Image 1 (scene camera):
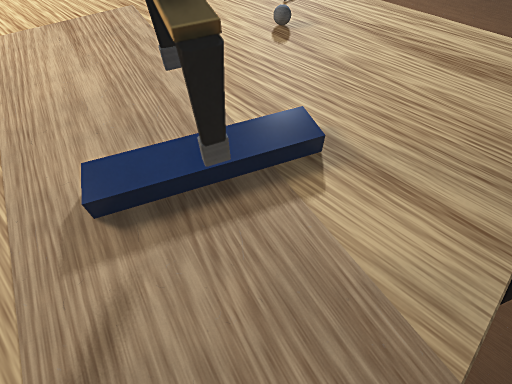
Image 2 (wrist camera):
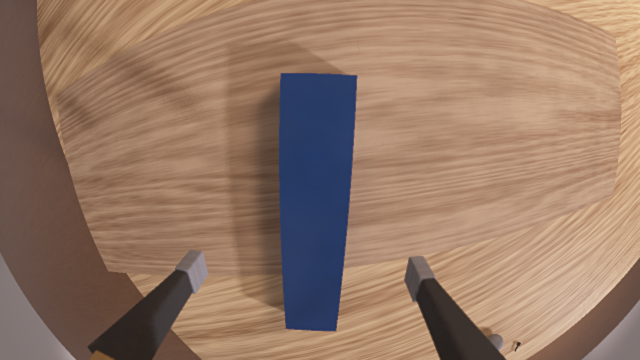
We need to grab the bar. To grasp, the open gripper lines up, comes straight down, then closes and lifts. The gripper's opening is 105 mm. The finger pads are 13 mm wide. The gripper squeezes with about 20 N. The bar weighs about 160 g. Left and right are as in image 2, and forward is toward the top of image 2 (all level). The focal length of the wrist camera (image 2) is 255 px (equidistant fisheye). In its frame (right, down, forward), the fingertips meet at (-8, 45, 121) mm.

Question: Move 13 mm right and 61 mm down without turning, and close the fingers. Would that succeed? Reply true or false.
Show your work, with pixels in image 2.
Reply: Open fingertips: (255, 217) and (399, 218)
Their height above the table: 6 mm
Way in: clear.
The fingers overlap it by 14 mm from their tips.
Width at the pads: 44 mm
Once gripped, the pads press on it head-on.
Weight: about 160 g
Center of mass: (314, 226), 4 mm horizontally from the middle of where it's gripped
The pads can hold that.
Answer: true
